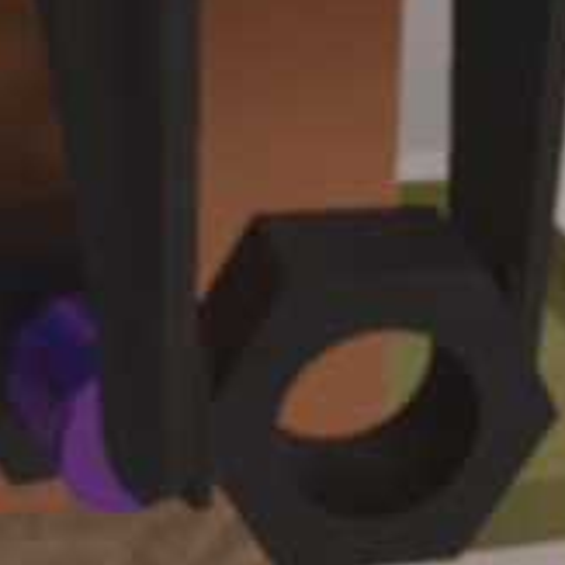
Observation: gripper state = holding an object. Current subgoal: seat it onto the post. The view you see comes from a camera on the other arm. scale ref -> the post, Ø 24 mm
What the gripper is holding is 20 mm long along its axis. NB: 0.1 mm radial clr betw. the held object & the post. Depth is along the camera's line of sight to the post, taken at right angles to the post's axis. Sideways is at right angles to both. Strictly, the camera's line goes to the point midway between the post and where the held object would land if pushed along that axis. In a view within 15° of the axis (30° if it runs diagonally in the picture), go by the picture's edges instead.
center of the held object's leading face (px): [337, 351]
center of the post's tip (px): [137, 441]
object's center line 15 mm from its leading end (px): [368, 406]
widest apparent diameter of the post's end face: 158 px
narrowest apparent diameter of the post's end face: 131 px
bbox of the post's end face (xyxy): [62, 368, 210, 511]
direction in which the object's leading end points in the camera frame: [-0.15, -0.50, 0.85]
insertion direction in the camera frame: [-0.35, -0.46, 0.81]
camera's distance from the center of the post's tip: 22.7 cm
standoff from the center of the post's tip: 21.5 mm
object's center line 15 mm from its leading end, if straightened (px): [393, 401]
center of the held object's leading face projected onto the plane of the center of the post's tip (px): [267, 289]
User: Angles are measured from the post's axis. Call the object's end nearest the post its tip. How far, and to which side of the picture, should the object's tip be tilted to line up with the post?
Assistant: 10° to the left
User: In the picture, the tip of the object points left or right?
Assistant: right
